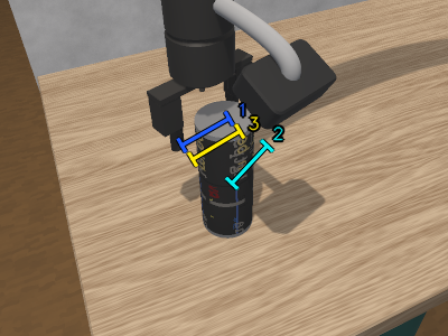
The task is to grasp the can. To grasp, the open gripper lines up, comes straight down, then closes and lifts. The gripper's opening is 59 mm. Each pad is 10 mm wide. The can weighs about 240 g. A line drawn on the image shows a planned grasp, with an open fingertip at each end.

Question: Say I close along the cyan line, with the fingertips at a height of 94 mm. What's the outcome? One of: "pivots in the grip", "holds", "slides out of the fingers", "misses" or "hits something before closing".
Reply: slides out of the fingers
